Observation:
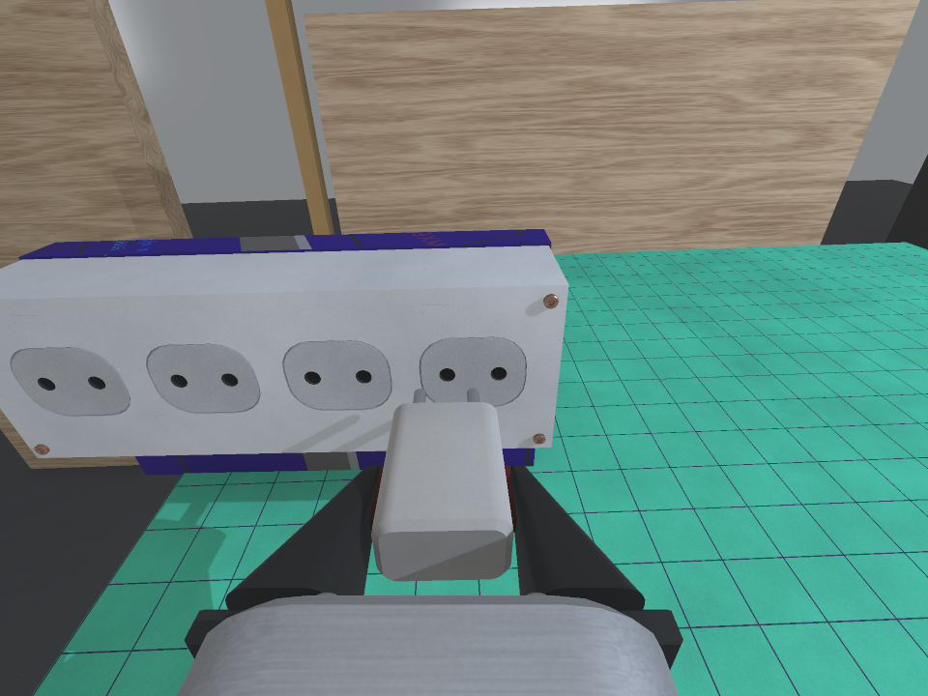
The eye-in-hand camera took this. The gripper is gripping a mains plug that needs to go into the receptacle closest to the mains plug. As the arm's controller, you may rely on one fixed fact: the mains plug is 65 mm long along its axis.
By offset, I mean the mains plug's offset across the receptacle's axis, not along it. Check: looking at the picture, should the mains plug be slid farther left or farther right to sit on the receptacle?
Farther right
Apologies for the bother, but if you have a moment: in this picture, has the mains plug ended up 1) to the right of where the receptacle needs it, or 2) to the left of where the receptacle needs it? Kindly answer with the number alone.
2
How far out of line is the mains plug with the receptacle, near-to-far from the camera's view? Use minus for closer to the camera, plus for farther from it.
+3.9 mm
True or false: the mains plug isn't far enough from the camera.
False
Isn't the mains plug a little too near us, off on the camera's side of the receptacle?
No
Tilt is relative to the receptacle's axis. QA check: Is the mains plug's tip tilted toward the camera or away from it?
The tip is tilted 2° away from the camera.
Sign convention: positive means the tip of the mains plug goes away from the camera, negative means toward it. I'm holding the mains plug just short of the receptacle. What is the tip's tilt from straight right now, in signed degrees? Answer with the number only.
2
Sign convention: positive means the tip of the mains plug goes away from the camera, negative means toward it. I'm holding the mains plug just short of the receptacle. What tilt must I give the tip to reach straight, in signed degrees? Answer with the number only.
-2
